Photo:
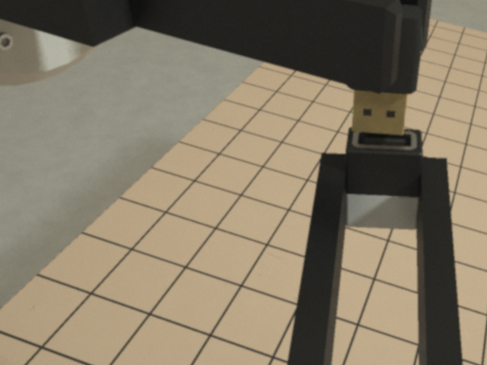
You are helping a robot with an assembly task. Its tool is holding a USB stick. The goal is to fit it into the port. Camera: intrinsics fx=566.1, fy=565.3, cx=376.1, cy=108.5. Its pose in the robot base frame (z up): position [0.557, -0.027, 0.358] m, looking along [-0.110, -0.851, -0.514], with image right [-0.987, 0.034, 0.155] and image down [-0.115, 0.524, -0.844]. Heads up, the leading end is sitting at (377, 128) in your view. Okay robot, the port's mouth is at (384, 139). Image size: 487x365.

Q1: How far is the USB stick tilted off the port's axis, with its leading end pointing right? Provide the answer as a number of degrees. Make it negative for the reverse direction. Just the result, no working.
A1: -2.3
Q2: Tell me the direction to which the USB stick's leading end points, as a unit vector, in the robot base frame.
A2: [-0.09, -0.01, -1.00]
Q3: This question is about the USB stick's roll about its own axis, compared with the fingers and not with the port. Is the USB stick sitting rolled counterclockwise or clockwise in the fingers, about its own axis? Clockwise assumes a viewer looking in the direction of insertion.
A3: Counterclockwise
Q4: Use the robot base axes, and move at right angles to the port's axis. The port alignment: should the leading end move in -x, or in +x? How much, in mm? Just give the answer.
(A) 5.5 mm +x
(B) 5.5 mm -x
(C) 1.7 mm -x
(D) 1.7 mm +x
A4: C
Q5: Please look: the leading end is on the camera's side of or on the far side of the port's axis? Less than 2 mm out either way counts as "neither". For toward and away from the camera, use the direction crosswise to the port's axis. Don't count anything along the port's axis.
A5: neither
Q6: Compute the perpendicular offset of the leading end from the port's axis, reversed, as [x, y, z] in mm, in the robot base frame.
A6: [-1.7, 0.2, 0.2]
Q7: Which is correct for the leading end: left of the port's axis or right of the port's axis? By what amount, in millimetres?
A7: Left, 1.7 mm
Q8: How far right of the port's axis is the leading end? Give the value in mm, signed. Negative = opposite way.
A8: -1.7
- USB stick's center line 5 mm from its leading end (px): (379, 110)
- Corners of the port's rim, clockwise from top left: (358, 132), (411, 134), (411, 147), (357, 144)
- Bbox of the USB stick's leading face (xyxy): [351, 121, 403, 135]
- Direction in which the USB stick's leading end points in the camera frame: [-0.07, 0.84, 0.53]
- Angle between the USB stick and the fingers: 90.7 deg
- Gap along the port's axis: 3.0 mm
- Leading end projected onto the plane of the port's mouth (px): (377, 138)
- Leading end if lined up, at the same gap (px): (385, 128)
